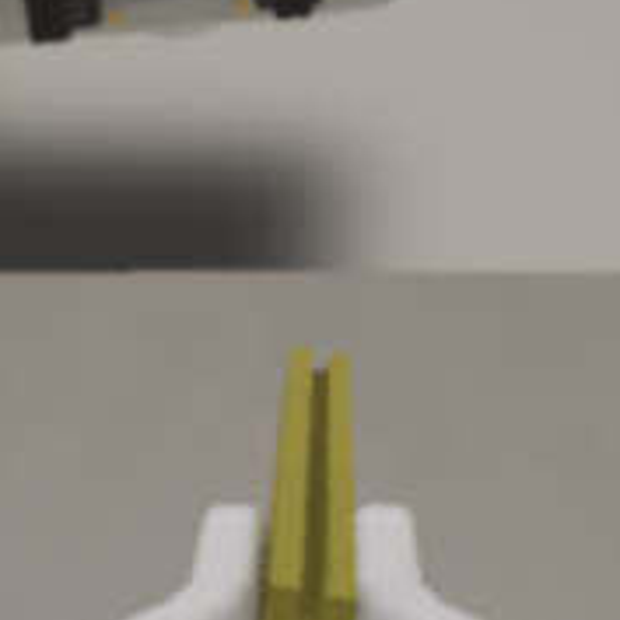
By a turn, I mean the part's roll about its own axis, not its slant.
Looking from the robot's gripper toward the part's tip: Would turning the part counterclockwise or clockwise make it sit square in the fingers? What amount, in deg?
Counterclockwise, 12°
